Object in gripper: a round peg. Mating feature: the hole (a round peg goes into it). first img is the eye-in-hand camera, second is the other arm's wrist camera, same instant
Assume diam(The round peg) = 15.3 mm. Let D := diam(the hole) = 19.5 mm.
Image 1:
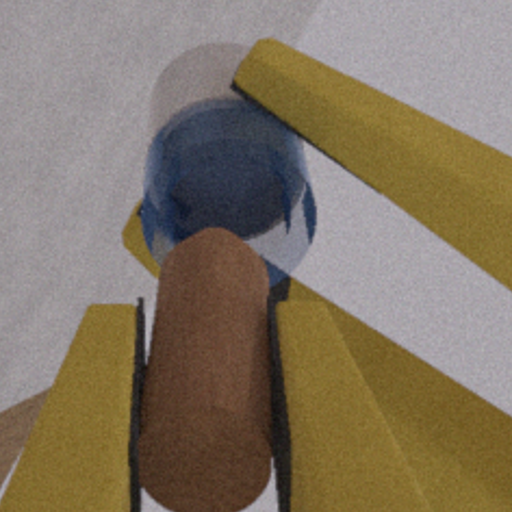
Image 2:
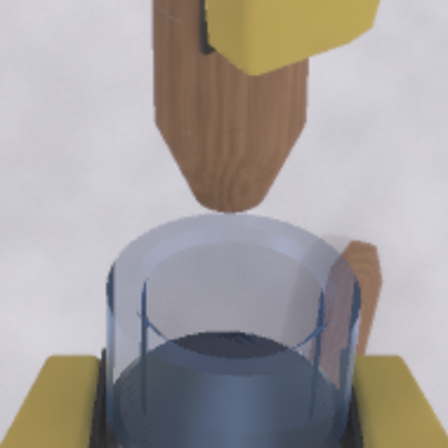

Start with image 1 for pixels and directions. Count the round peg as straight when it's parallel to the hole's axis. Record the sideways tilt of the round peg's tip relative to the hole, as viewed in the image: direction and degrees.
Right, 3°

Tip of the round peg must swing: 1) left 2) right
1
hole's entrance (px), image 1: [228, 219]
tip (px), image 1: [215, 249]
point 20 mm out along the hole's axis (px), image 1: [233, 285]
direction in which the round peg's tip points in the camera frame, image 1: [0.06, -0.36, 0.93]
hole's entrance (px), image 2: [233, 287]
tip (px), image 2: [229, 193]
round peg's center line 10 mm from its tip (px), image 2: [230, 108]
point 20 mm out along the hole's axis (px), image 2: [243, 128]
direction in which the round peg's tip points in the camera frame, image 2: [0.00, 0.88, 0.47]
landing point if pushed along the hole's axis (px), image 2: [225, 274]
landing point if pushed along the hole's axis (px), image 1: [214, 216]

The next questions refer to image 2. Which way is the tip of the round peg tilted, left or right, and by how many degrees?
Right, 2 degrees

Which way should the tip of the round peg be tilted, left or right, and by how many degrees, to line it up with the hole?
Left, 2 degrees
